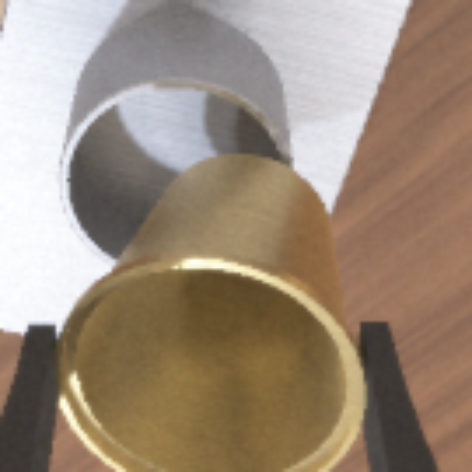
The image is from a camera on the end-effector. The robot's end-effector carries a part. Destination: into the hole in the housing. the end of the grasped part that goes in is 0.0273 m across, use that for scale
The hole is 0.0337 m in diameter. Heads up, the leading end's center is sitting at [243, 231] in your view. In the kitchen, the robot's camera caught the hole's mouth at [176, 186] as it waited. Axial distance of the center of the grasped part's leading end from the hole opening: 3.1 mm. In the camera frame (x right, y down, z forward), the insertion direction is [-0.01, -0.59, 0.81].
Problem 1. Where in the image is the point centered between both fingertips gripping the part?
[208, 349]
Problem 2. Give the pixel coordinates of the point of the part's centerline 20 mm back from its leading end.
[226, 306]
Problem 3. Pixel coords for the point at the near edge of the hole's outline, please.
[174, 88]
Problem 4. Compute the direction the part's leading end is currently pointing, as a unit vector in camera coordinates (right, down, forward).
[0.14, -0.58, 0.80]
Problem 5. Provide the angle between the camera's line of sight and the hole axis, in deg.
30
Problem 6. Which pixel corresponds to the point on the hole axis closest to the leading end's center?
[176, 197]
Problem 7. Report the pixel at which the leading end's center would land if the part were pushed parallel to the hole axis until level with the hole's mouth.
[242, 220]
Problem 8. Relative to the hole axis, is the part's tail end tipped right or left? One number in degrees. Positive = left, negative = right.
+8
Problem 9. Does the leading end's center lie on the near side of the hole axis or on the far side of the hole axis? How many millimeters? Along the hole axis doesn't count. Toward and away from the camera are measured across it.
6 mm to the far side
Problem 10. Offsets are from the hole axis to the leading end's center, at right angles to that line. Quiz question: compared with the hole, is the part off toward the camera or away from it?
Away from it
